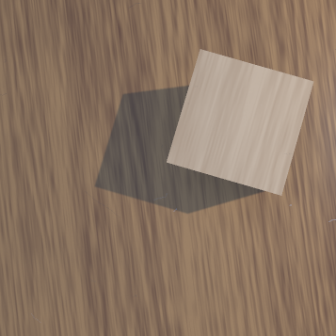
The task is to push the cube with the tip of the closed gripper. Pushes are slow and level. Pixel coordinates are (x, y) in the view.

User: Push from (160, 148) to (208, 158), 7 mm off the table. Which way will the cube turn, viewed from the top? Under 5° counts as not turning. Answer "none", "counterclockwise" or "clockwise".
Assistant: counterclockwise
